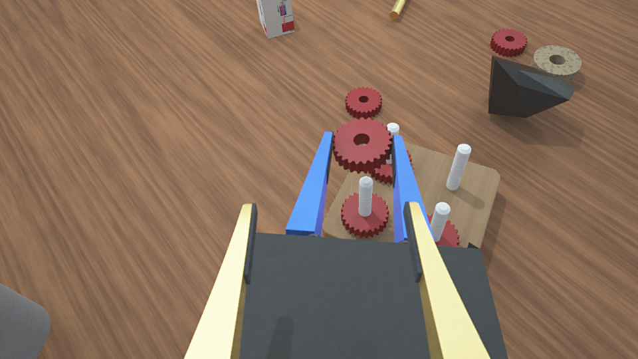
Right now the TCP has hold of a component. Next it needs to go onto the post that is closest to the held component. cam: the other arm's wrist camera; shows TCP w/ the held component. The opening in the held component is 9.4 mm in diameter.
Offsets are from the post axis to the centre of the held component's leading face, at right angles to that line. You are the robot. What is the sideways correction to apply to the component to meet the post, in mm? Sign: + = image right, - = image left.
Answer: +2.7 mm

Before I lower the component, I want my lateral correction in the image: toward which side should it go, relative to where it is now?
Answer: The right.

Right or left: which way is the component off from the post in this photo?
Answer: It's off to the left.

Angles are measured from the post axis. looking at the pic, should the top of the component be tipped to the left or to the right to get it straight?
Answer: right

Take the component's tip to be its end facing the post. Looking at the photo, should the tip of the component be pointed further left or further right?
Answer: It should be pointed further left.

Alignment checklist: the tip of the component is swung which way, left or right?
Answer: right
